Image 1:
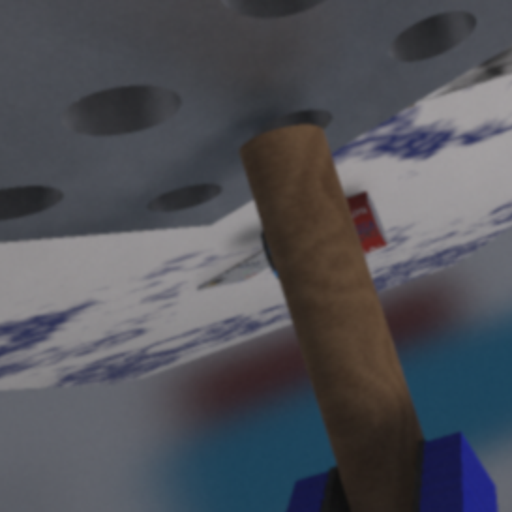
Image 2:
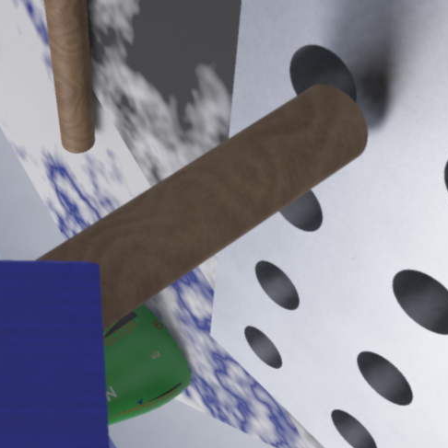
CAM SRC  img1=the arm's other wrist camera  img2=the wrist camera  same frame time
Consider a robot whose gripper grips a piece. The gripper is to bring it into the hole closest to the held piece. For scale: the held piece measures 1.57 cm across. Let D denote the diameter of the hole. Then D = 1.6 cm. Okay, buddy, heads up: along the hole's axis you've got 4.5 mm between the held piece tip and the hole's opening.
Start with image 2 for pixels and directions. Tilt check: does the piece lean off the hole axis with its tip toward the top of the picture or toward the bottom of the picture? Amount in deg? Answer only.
0.8 degrees down
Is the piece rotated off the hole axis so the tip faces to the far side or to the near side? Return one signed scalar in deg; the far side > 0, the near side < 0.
2.2
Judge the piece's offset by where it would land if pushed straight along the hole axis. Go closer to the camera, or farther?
Farther.
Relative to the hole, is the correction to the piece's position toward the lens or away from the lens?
Away from the lens
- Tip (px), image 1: (282, 142)
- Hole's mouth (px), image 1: (293, 128)
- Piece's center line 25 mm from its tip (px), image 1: (323, 270)
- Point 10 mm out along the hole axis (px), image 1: (310, 174)
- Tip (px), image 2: (331, 123)
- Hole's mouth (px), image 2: (321, 83)
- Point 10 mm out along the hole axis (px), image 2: (282, 109)
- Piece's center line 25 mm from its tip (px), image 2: (231, 189)
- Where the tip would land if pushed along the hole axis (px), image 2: (349, 111)
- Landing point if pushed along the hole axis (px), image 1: (274, 120)
